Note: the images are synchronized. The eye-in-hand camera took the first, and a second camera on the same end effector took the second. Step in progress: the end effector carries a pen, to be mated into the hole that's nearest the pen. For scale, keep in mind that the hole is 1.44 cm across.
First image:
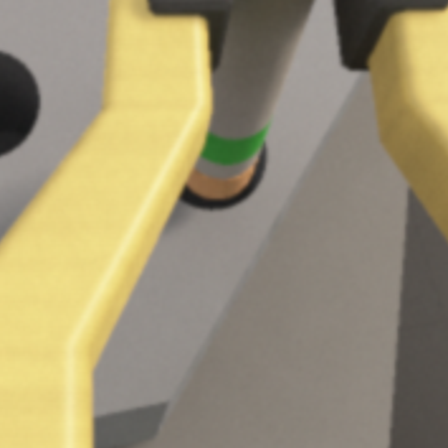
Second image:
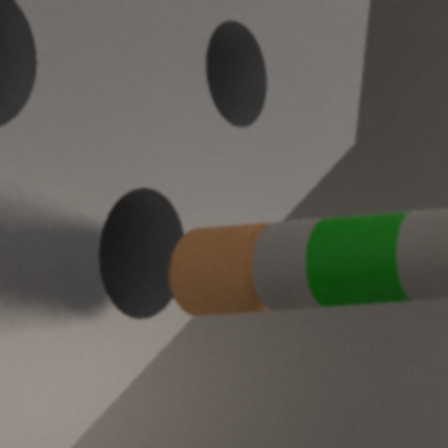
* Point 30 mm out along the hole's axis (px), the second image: (406, 232)
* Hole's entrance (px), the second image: (145, 252)

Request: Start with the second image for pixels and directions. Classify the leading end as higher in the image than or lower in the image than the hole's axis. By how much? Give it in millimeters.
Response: Lower, 2.5 mm

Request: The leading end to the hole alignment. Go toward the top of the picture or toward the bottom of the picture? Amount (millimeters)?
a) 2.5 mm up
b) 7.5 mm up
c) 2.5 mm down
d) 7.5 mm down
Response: a

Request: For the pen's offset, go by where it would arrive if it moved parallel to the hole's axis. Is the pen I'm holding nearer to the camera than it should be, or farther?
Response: It's nearer than it should be.

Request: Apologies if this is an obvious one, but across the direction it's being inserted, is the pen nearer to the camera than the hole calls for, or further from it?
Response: nearer
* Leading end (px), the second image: (189, 272)
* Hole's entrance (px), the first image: (210, 151)
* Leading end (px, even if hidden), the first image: (214, 160)
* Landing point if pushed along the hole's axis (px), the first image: (211, 174)
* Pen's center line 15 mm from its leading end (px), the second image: (321, 262)
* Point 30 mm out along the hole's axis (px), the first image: (229, 71)
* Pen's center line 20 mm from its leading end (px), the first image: (227, 109)
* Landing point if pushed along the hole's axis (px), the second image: (137, 276)
